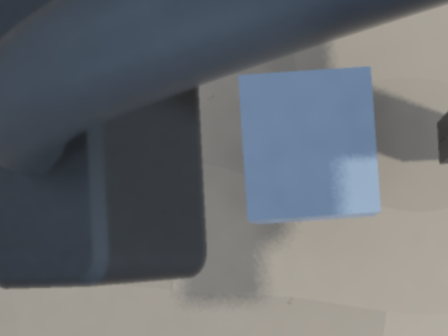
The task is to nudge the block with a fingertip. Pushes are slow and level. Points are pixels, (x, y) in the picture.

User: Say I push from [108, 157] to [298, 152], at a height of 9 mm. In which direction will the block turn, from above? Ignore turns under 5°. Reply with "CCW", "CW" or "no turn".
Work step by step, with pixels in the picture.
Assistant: In the picture, it goes mostly right.
The center of mass is at [310, 150].
The push's line passes through the center of mass.
Pushing right, through the center of mass, slides it with almost no turn.
Answer: no turn
